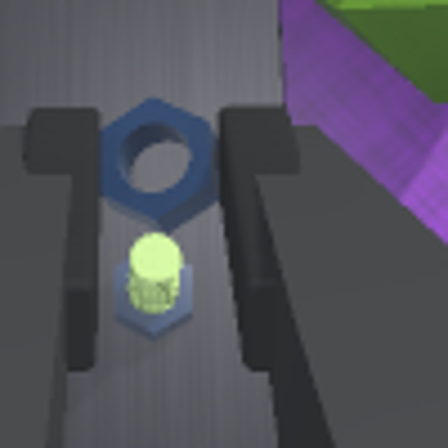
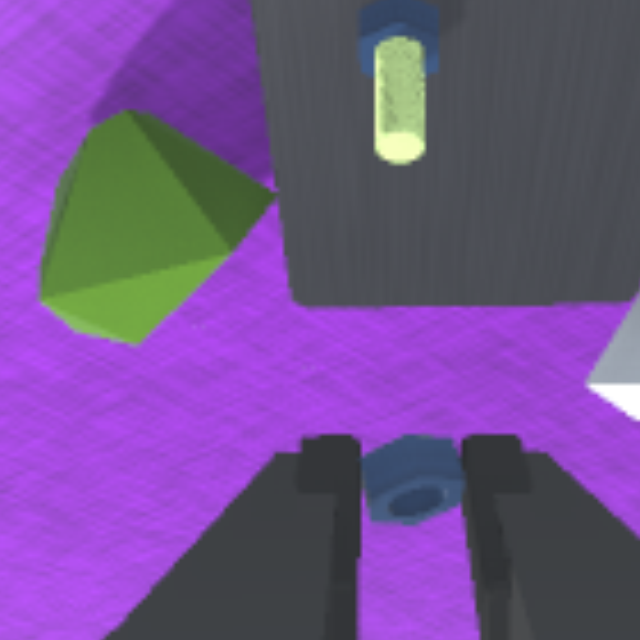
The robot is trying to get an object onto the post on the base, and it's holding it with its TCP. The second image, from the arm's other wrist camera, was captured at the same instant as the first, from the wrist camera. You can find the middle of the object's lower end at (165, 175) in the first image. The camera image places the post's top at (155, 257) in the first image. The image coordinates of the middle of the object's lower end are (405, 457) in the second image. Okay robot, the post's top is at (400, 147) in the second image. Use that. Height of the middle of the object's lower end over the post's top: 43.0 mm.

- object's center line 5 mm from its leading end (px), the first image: (153, 157)
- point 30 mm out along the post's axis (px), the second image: (402, 369)
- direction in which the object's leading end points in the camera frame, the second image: [-0.22, -0.88, 0.42]
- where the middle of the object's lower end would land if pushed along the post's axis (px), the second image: (401, 121)
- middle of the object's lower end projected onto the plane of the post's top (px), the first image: (155, 297)
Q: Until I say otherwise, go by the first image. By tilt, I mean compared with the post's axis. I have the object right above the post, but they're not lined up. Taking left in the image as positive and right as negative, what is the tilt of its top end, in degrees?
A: 13°
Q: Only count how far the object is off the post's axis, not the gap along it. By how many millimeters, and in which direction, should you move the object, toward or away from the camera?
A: 4.6 mm away from the camera
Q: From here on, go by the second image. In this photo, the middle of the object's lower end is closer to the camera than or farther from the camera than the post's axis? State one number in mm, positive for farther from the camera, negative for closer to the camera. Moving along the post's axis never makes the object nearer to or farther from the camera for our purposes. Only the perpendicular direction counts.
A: -4.6
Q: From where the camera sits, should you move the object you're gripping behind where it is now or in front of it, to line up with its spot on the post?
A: Behind
